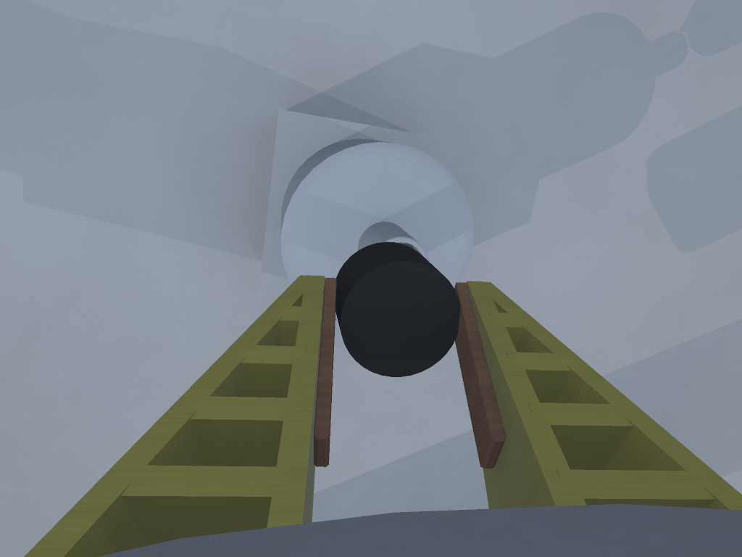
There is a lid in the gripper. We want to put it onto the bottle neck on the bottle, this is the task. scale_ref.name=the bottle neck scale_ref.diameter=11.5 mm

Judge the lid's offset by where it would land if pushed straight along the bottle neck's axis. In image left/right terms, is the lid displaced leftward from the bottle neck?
Yes
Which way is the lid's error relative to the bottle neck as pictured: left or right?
Left
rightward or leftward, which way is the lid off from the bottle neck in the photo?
leftward
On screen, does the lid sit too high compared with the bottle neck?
No
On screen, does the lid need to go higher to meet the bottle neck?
Yes
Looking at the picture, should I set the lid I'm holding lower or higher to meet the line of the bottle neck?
higher
